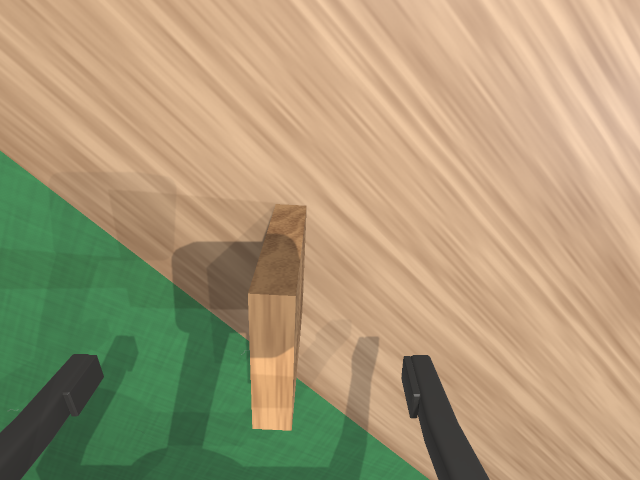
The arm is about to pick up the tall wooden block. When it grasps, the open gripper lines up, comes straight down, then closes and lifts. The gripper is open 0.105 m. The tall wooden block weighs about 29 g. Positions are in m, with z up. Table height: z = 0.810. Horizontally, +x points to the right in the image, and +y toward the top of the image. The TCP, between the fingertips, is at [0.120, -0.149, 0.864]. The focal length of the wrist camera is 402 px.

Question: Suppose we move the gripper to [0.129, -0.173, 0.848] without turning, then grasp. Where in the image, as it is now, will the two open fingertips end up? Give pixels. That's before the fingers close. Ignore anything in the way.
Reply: [156, 383] and [413, 384]

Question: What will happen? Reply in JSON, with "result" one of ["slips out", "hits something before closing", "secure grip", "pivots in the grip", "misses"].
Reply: {"result": "misses"}
